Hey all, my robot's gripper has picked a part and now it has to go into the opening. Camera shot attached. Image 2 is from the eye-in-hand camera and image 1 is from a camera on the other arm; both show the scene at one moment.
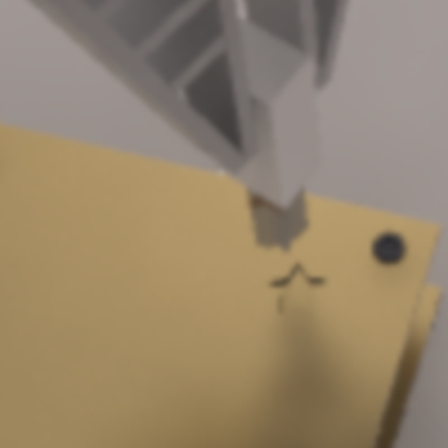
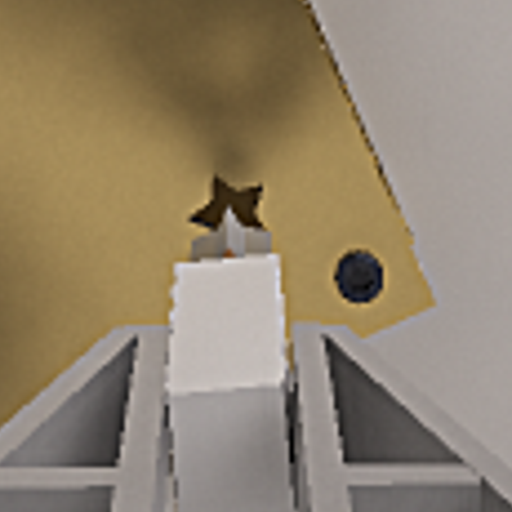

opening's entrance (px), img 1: (297, 289)
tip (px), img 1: (281, 238)
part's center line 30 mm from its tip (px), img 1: (261, 103)
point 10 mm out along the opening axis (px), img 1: (290, 251)
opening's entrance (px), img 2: (231, 214)
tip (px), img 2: (232, 239)
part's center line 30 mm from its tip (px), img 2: (231, 401)
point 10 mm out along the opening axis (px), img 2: (231, 250)
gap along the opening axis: 11.5 mm
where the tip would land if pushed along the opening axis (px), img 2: (232, 198)
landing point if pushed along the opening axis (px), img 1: (289, 282)
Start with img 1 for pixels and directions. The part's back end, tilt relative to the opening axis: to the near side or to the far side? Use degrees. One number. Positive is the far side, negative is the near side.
-1
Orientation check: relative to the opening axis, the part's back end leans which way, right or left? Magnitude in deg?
right, 1°
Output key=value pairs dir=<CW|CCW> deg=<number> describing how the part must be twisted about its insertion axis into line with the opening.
dir=CCW deg=18
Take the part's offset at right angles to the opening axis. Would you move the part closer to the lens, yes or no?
Yes
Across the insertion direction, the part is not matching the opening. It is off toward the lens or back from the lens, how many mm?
Back from the lens, 1.2 mm.
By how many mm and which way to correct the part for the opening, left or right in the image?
0.9 mm right
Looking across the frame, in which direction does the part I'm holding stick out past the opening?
To the left.
